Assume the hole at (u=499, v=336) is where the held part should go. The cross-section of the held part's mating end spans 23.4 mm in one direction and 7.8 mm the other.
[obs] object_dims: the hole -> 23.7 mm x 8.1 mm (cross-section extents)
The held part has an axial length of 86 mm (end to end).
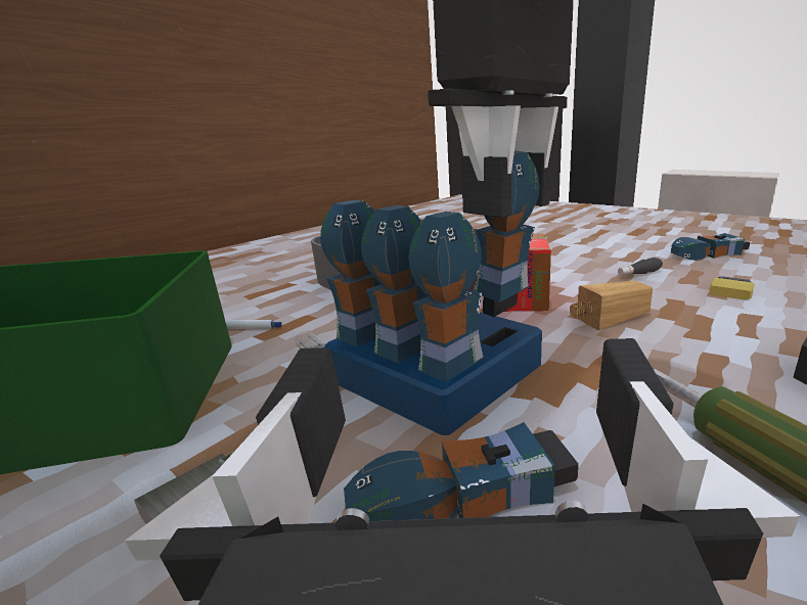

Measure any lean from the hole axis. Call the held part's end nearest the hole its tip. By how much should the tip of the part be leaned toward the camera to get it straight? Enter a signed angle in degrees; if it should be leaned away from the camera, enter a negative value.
3.7°

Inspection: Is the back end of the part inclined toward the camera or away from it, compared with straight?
The back end is inclined 3.7° toward the camera.

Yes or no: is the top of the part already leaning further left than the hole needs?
no

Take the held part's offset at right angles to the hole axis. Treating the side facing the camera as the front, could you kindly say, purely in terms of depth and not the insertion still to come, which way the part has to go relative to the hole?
Toward the front

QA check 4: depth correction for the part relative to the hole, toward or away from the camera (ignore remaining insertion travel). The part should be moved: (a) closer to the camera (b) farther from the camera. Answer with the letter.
a

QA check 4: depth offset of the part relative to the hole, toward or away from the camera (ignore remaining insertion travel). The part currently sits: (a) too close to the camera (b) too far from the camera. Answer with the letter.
b
